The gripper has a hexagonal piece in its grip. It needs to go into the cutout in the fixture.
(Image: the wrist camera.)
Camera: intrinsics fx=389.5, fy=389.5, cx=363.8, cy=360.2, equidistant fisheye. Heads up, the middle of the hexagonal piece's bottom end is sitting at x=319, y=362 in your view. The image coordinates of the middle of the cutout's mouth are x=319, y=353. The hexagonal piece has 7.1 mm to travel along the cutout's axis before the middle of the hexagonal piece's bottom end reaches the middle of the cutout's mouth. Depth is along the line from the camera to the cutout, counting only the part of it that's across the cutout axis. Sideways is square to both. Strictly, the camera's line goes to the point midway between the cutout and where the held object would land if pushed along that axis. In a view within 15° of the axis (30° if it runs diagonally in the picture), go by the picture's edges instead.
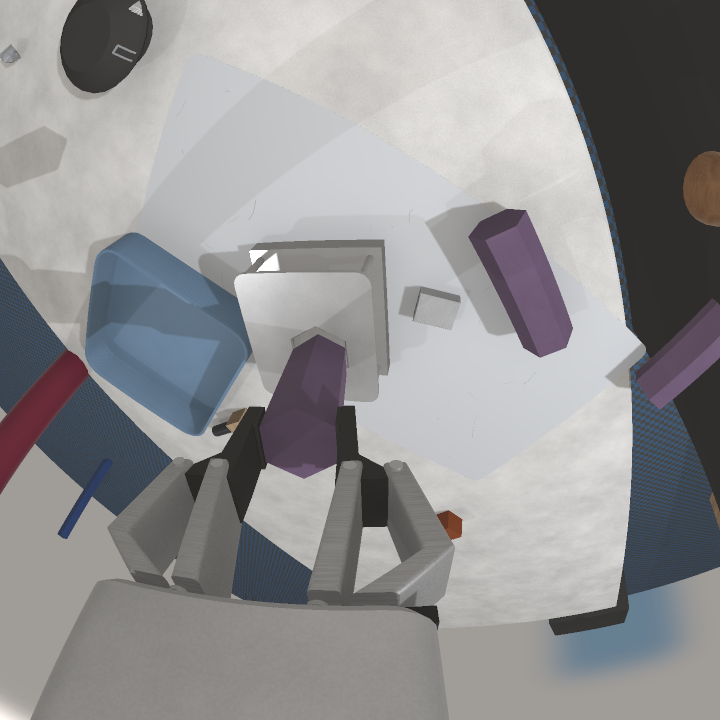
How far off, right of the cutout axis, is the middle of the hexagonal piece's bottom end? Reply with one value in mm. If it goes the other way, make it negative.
2.3
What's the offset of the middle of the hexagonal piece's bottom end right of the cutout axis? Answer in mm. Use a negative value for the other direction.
2.3
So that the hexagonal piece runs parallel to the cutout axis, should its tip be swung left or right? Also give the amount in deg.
Right, 3°
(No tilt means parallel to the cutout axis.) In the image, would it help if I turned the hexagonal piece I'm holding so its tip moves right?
Yes
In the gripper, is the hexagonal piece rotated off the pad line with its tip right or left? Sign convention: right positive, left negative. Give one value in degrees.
0
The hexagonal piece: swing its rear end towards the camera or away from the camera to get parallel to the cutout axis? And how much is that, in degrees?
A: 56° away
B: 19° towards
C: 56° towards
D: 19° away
D
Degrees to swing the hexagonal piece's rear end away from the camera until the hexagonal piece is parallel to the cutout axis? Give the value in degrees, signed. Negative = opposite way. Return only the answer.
19
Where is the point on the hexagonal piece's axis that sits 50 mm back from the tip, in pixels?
x=309, y=402
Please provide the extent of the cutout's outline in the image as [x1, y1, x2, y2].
[292, 329, 346, 375]
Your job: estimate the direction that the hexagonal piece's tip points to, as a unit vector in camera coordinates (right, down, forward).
[0.00, -0.39, 0.92]
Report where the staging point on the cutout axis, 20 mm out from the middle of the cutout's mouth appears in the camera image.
x=310, y=374
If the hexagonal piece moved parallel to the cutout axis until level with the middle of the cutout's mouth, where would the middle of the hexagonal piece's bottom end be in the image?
x=322, y=355
